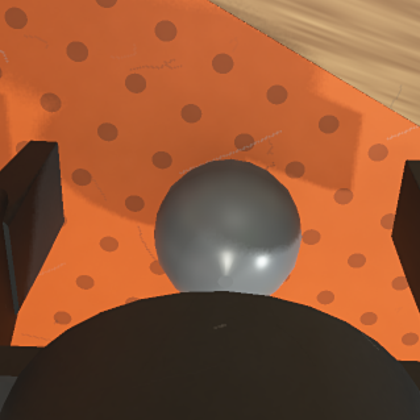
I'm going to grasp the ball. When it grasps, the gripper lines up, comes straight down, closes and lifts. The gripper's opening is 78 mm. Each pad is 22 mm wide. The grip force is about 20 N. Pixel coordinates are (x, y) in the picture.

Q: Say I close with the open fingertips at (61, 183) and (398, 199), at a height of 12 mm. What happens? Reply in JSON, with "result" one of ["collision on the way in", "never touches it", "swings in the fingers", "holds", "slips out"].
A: {"result": "holds"}
